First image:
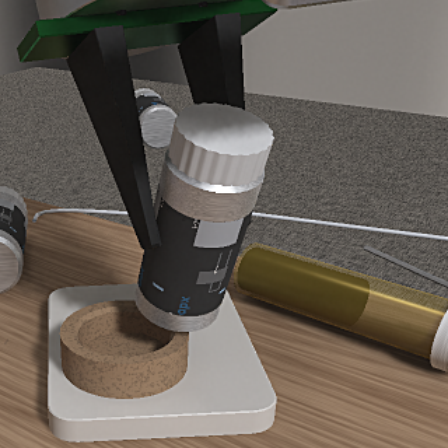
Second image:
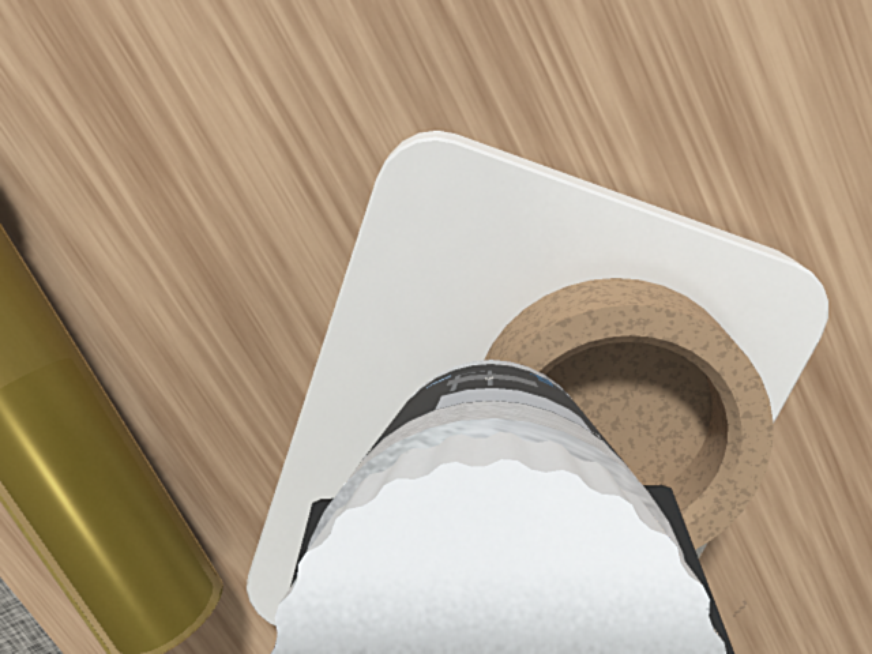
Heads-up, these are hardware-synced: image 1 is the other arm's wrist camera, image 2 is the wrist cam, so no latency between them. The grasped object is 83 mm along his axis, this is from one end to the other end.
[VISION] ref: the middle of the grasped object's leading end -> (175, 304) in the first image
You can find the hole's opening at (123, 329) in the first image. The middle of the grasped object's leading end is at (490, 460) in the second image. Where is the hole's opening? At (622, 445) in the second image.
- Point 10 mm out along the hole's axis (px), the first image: (123, 308)
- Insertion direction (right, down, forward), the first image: [0.04, 0.86, 0.50]
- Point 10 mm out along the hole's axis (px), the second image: (633, 473)
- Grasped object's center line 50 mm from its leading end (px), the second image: (491, 548)
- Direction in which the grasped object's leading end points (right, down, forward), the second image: [0.06, -0.04, 1.00]
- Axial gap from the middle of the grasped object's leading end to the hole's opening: 6.2 mm
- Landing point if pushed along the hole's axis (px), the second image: (489, 444)
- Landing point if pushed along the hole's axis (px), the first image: (175, 317)
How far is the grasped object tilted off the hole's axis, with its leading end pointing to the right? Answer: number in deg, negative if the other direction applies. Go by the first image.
-9.3
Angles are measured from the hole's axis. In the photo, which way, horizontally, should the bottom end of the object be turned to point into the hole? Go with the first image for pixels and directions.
Right
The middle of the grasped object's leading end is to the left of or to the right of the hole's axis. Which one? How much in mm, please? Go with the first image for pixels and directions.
Right, 21.6 mm
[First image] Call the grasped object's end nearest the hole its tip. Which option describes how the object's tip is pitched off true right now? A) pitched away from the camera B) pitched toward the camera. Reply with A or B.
A
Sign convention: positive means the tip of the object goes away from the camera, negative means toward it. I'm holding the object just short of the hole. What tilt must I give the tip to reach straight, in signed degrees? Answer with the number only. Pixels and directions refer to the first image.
-15.1
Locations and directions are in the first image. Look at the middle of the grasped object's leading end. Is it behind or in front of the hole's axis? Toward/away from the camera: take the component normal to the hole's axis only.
Behind
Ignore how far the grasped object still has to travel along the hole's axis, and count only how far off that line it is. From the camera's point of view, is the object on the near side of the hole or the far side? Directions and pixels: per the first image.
The far side.
